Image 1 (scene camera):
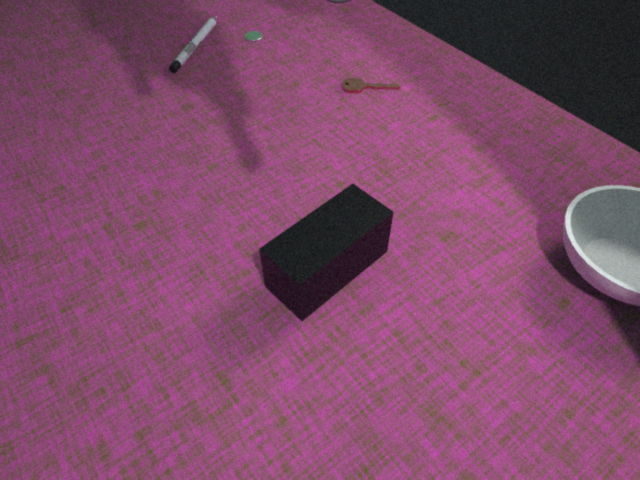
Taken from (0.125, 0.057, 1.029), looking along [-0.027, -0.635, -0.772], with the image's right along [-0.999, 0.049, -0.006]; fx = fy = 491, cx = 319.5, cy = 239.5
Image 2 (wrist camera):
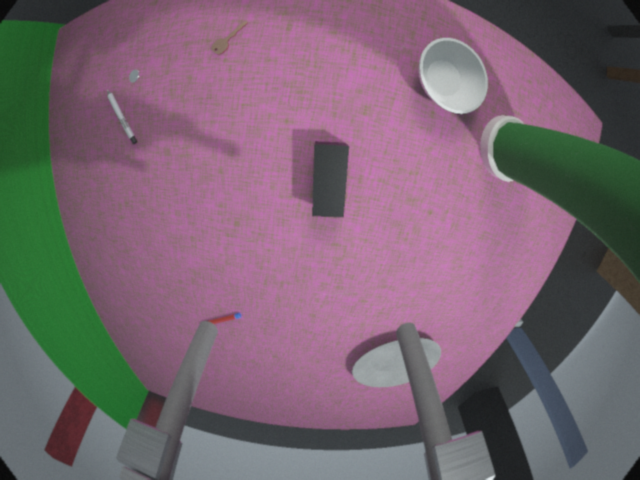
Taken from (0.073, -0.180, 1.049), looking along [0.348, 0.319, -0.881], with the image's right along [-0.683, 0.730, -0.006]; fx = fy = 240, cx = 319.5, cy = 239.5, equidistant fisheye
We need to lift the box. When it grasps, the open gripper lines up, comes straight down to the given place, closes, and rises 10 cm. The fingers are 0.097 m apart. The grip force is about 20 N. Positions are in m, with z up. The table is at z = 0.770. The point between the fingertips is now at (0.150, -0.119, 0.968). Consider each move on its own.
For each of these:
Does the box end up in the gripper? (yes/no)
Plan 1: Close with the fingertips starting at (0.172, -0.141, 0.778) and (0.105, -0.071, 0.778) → yes
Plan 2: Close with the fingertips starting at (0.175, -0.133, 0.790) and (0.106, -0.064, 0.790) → no
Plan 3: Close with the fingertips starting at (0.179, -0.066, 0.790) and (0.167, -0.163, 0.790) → no
